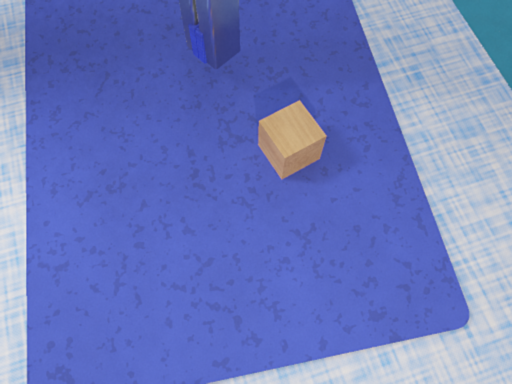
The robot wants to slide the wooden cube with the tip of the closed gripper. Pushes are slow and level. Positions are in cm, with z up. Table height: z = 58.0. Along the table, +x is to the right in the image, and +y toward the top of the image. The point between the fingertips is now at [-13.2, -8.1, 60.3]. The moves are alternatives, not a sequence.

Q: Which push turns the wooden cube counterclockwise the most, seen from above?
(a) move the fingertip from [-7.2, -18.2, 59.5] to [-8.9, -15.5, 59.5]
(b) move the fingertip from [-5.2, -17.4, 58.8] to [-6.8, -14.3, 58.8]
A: (b)

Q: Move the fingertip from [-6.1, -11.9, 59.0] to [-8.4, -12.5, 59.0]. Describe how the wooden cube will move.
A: It slides, and turns counterclockwise by about 30° (seen from above).

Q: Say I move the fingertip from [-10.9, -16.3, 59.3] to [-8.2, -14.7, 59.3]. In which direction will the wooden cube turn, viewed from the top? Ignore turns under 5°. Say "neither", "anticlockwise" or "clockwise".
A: anticlockwise

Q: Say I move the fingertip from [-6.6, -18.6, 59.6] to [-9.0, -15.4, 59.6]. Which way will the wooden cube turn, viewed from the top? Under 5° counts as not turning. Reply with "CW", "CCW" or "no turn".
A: CW

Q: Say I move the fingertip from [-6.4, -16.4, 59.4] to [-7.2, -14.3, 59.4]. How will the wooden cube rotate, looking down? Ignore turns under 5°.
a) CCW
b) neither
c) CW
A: a

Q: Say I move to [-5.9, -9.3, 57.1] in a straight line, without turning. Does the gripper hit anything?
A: Yes.

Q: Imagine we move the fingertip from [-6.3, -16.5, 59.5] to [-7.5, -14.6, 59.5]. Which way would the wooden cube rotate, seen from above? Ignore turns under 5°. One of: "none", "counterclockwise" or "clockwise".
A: counterclockwise

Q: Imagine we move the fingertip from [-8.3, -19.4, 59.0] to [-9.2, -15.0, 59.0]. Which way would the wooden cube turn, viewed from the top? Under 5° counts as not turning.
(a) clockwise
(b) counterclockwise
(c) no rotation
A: a

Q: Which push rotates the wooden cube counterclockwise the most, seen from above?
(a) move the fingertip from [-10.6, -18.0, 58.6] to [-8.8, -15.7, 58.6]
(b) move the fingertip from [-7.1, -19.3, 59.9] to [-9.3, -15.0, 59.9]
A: (a)
